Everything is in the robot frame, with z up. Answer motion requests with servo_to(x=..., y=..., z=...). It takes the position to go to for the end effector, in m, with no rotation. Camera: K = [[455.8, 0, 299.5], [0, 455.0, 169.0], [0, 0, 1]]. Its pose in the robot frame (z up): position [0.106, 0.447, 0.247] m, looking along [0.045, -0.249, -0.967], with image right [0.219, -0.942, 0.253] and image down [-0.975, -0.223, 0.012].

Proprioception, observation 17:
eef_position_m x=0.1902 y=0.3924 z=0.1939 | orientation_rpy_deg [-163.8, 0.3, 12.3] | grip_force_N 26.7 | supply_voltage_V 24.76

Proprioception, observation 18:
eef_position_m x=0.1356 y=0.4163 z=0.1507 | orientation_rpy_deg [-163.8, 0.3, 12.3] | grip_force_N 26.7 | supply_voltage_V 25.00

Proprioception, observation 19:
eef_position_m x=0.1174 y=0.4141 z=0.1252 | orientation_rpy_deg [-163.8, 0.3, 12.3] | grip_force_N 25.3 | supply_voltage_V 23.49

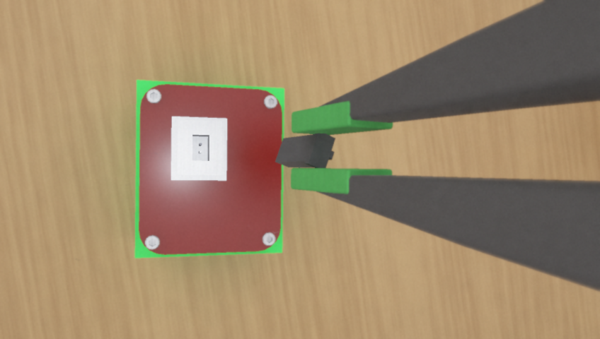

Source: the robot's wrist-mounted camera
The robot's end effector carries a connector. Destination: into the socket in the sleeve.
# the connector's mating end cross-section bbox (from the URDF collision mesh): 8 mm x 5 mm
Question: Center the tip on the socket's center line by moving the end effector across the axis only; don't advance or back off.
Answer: servo_to(x=0.1132, y=0.4397, z=0.1252)

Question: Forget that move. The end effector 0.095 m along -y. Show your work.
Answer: Now at x=0.1174 y=0.4141 z=0.1252
Move by x=0.0000 y=-0.0950 z=0.0000
x: 0.1174 + 0.0000 = 0.1174
y: 0.4141 - 0.0950 = 0.3191
z: 0.1252 + 0.0000 = 0.1252
So: servo_to(x=0.1174, y=0.3191, z=0.1252)

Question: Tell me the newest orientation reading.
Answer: [-163.8, 0.3, 12.3]
